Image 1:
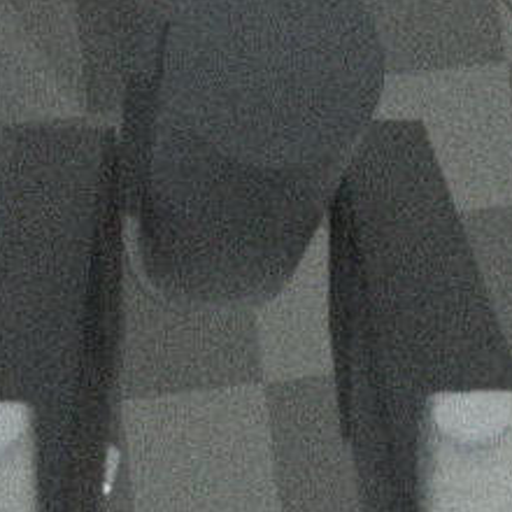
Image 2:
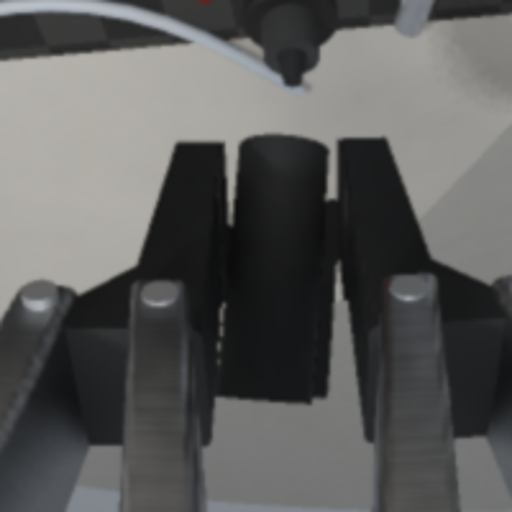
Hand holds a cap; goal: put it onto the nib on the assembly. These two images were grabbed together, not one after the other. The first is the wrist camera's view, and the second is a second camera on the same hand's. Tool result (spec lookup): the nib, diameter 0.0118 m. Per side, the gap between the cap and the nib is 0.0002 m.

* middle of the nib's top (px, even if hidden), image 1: (201, 242)
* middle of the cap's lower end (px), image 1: (219, 235)
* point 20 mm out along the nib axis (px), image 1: (199, 256)
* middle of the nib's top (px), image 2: (292, 81)
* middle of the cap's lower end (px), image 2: (284, 146)
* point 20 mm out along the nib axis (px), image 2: (295, 172)
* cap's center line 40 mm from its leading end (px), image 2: (265, 374)
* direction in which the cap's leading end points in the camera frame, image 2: [0.08, -0.92, 0.38]
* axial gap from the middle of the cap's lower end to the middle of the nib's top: 14 mm
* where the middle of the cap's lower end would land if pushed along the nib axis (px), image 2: (282, 86)
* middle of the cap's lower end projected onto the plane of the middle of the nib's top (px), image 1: (219, 227)
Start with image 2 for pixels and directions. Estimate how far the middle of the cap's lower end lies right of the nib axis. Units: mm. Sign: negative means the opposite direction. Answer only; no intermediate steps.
-2
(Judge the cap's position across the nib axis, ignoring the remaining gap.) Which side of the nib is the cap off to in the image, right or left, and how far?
Left, 2 mm
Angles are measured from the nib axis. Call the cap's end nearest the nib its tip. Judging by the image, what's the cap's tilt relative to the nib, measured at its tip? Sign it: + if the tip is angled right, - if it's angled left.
6°
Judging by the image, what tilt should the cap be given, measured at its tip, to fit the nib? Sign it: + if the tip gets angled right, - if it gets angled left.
-6°
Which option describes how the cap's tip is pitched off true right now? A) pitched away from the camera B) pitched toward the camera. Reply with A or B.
B
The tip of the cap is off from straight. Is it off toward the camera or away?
toward
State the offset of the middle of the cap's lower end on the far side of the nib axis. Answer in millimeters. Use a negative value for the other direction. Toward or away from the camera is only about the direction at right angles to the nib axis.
1
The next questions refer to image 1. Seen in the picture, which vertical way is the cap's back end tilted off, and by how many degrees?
Up, 20°
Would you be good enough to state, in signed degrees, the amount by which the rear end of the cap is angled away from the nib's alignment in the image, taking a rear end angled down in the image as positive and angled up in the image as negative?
-20°
